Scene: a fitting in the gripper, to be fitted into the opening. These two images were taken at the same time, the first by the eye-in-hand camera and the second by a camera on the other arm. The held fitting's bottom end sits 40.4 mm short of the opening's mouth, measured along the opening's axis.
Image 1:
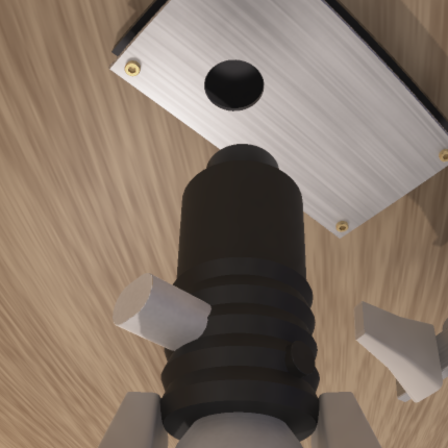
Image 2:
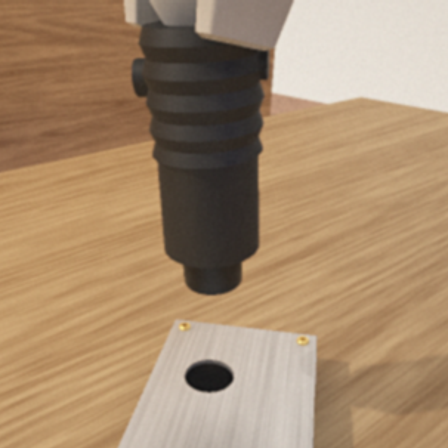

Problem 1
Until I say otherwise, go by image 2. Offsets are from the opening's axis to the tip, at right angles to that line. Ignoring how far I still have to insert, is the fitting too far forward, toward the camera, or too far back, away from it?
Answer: It's too far forward.

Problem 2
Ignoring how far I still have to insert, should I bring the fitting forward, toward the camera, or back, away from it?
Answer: I should bring it back.

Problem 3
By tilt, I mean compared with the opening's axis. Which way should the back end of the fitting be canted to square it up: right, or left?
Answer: It should be canted right.

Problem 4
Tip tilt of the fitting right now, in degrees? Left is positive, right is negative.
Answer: -3°

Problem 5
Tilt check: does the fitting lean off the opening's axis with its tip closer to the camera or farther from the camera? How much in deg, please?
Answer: farther, 1°
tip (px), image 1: (242, 170)
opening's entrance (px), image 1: (234, 86)
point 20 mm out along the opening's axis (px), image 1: (233, 122)
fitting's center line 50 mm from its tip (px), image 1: (240, 357)
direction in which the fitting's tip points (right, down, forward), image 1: [0.01, -0.72, 0.69]
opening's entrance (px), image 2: (209, 375)
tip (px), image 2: (213, 280)
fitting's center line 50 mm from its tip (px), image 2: (204, 94)
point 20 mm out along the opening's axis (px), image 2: (209, 330)
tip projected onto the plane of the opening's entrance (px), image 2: (212, 379)
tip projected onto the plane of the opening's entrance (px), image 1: (242, 86)

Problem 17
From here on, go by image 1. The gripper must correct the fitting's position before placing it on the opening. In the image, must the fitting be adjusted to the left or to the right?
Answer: To the left

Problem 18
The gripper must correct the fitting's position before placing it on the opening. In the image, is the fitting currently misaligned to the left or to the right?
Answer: To the right
